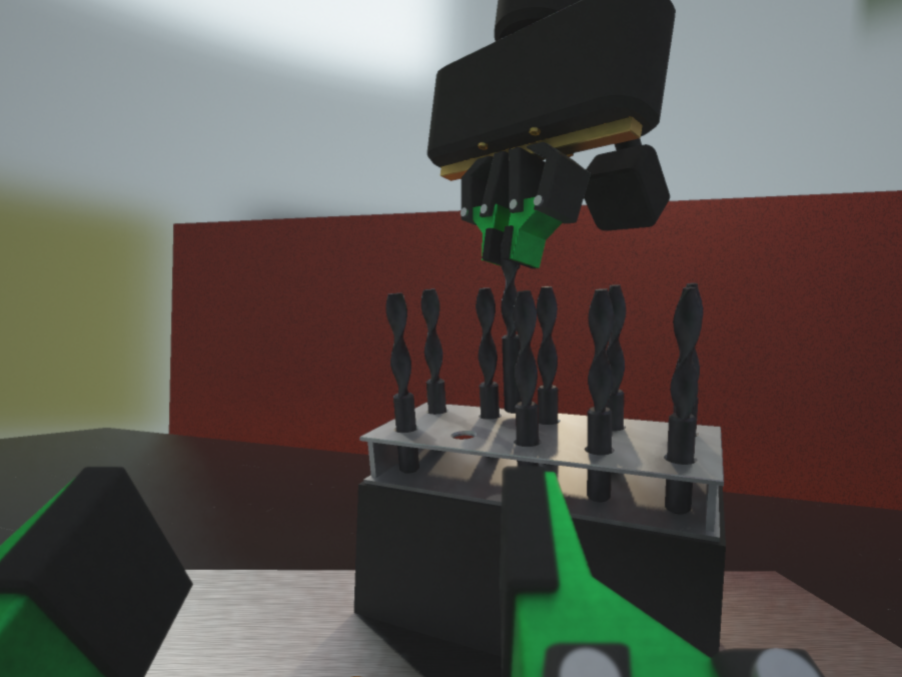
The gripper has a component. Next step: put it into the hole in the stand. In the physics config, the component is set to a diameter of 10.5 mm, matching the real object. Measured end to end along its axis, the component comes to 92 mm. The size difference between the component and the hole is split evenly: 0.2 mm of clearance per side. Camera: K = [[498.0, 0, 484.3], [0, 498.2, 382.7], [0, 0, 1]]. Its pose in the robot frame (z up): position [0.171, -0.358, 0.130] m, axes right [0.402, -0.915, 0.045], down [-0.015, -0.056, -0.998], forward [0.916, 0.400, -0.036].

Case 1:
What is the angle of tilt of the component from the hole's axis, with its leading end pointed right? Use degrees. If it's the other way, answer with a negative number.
0

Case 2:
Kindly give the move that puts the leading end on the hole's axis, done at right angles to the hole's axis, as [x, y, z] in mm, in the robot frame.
[-34.9, 13.2, -7.6]

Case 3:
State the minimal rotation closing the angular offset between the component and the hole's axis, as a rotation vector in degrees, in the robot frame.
[0, 0, 0]

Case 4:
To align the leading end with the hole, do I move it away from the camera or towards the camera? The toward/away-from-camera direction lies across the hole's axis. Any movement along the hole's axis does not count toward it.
towards

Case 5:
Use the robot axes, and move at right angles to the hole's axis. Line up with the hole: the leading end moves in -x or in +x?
-x

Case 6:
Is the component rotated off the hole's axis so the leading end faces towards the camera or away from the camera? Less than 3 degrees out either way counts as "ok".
ok

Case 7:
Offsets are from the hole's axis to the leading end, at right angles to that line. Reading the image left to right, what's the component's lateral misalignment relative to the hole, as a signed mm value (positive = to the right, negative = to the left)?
+26.5 mm

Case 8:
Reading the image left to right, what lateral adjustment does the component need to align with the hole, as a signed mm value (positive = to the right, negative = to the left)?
-26.5 mm
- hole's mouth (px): (463, 434)
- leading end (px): (513, 411)
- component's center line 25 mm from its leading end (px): (512, 366)
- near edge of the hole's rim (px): (463, 438)
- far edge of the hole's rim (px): (464, 431)
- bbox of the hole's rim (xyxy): [452, 431, 474, 438]
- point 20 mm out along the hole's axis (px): (461, 395)
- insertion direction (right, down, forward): [0.04, 0.97, 0.23]
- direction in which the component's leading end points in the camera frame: [0.04, 0.97, 0.22]

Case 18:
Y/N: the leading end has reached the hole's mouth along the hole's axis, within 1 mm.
no
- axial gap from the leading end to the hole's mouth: 3.0 mm
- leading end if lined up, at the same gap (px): (463, 429)
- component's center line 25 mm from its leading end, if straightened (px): (512, 366)
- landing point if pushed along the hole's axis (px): (514, 416)
